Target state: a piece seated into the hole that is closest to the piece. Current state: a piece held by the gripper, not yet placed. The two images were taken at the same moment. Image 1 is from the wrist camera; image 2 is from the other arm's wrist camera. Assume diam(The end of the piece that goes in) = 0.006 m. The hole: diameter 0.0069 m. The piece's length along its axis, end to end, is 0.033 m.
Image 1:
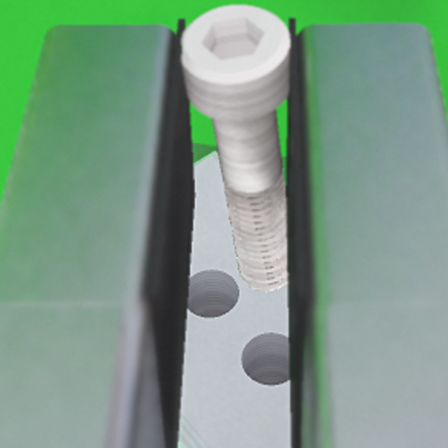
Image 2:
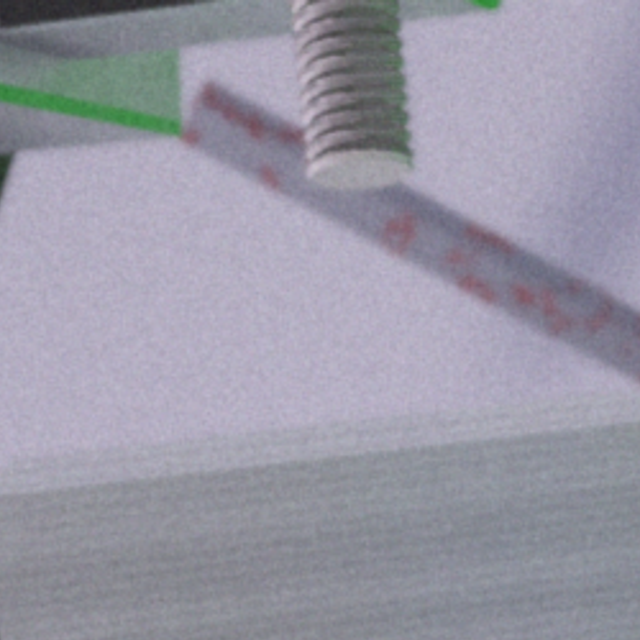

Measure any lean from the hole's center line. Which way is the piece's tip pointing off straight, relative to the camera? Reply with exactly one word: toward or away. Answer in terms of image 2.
toward

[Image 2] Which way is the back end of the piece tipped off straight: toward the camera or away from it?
The back end is tipped away from the camera.

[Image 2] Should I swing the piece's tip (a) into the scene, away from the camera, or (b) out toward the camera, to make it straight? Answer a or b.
a

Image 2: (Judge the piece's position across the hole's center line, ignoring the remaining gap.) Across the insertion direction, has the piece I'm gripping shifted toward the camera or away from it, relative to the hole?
It has shifted toward the camera.

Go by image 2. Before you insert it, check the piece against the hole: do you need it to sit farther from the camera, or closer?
Farther

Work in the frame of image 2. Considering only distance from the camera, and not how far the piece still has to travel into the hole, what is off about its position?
It is too close to the camera

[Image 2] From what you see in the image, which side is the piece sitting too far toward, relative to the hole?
The right

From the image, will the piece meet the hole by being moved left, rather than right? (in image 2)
Yes

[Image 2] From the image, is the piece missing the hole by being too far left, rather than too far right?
No

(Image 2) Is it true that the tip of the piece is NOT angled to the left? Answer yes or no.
no
